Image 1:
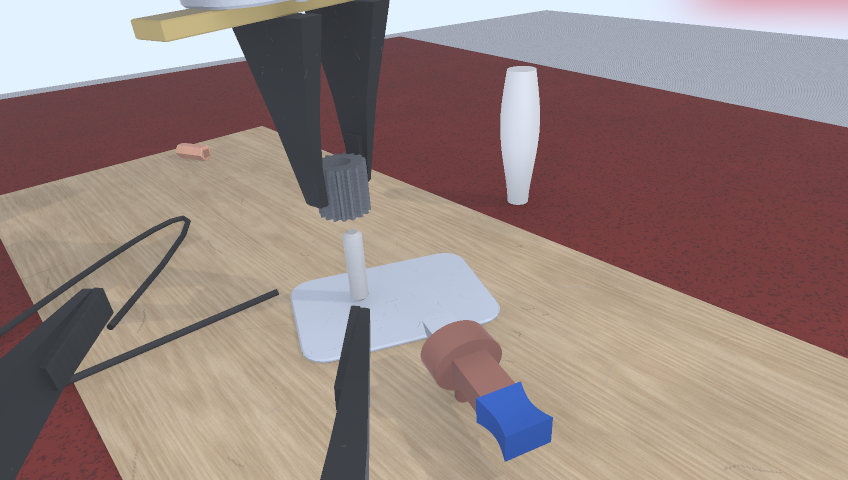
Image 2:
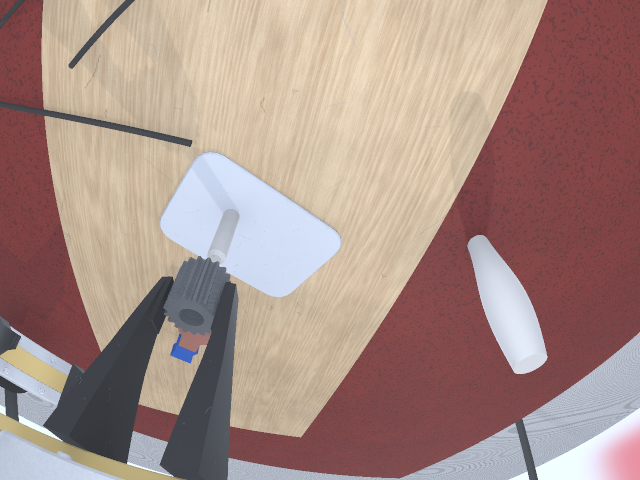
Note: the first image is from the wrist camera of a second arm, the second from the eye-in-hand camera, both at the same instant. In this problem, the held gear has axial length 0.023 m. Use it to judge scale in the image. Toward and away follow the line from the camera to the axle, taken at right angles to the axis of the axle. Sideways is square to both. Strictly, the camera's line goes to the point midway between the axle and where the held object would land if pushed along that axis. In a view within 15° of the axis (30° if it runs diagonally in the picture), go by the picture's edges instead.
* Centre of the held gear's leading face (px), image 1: (345, 210)
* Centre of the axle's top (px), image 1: (351, 231)
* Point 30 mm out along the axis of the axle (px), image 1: (343, 172)
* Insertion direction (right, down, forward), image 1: [0.05, 0.88, 0.48]
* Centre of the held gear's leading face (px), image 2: (205, 276)
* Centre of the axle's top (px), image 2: (215, 259)
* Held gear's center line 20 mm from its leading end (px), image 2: (193, 310)
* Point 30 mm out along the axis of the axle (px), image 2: (199, 308)
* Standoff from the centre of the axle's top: 12 mm
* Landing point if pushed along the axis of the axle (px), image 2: (211, 258)
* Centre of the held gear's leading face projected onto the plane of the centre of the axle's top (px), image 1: (348, 233)
